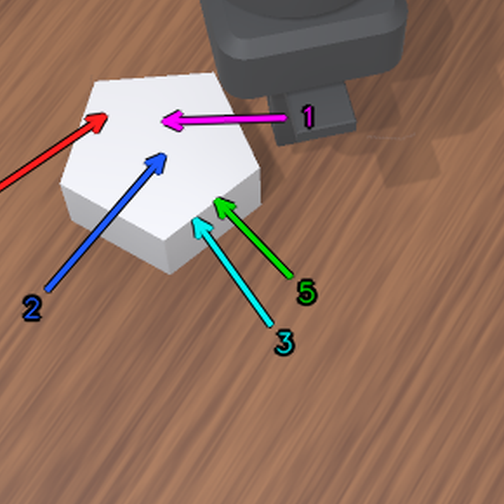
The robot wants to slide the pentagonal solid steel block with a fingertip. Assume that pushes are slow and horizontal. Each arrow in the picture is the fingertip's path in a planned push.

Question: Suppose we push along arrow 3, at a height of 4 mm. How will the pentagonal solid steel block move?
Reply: It slides along with almost no turn.
